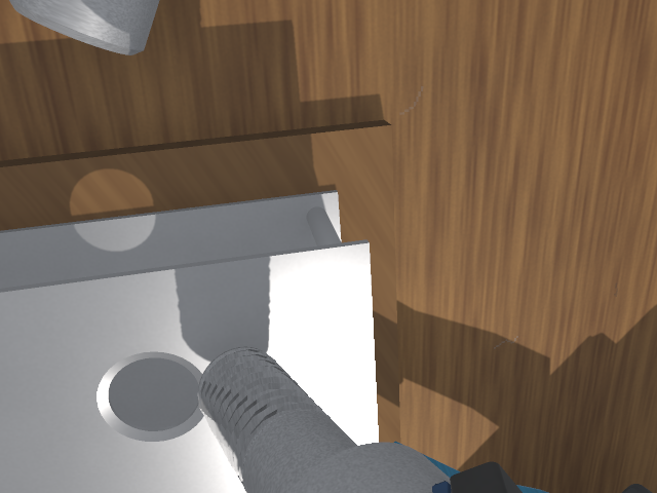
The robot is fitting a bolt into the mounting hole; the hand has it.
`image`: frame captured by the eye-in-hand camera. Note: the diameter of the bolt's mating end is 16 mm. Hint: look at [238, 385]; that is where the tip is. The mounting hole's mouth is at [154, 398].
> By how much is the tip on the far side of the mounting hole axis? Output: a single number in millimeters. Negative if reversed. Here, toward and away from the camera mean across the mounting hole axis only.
-8.1
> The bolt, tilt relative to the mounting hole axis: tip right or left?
Left
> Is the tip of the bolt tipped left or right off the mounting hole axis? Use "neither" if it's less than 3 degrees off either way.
Left
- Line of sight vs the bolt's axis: 29 degrees
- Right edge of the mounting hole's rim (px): [199, 399]
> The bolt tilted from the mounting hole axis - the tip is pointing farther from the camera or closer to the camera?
Farther
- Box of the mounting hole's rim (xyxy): [107, 360, 199, 434]
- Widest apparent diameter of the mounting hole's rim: 93 px
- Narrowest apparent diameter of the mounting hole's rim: 73 px
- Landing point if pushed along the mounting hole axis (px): [238, 365]
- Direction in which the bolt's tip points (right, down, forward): [-0.43, -0.18, 0.88]
